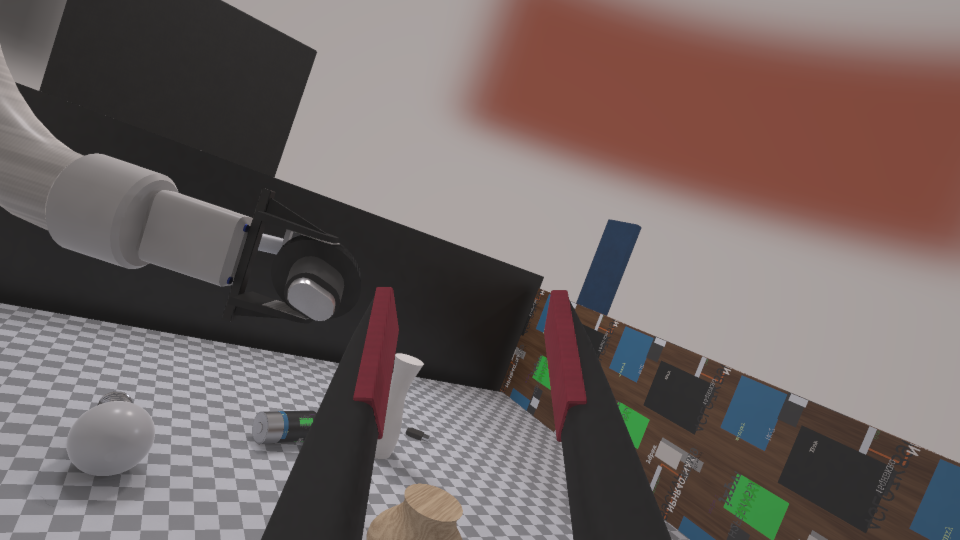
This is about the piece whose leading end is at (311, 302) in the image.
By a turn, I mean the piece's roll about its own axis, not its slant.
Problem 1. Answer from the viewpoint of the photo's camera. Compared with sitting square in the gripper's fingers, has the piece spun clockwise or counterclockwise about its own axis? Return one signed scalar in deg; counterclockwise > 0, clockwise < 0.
-20
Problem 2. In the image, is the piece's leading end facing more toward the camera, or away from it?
Toward
